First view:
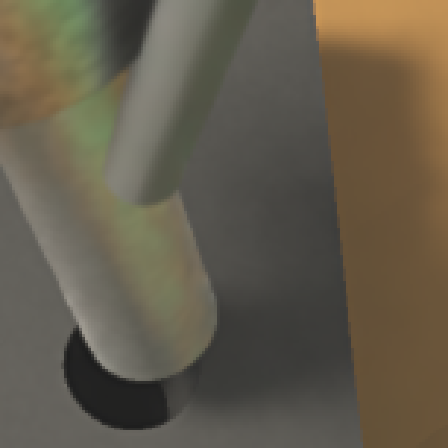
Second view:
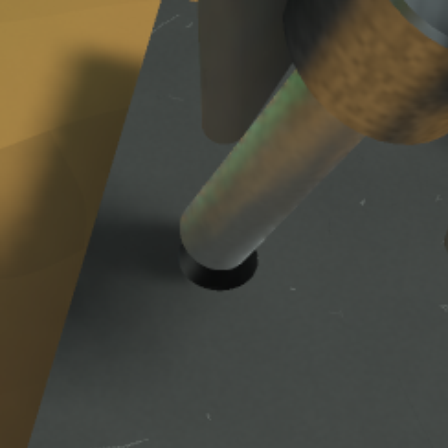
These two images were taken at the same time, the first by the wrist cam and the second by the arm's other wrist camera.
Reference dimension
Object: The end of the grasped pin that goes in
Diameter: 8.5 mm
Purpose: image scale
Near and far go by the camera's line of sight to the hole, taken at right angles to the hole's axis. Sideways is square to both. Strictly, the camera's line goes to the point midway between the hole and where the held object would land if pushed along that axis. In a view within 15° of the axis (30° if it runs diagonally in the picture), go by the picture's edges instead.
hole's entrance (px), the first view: x=131, y=364
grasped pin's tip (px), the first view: x=151, y=321
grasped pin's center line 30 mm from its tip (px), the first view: x=47, y=68
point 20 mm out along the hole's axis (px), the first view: x=190, y=262
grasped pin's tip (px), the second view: x=215, y=233
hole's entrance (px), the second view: x=218, y=257
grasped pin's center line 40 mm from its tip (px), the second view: x=390, y=35
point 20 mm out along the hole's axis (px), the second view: x=230, y=133
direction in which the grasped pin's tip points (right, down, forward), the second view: [-0.36, 0.20, 0.91]
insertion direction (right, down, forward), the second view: [-0.07, 0.45, 0.89]
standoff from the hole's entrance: 6 mm
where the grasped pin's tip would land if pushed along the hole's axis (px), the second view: x=212, y=265
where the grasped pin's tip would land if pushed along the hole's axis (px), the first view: x=136, y=347
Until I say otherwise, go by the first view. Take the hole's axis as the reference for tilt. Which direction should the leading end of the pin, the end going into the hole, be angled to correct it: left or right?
left
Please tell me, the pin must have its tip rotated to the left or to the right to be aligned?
To the left.
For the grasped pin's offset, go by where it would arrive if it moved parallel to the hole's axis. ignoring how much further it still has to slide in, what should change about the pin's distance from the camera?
make it closer
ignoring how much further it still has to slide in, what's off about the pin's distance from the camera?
it's too far
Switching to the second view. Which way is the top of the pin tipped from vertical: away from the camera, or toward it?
toward
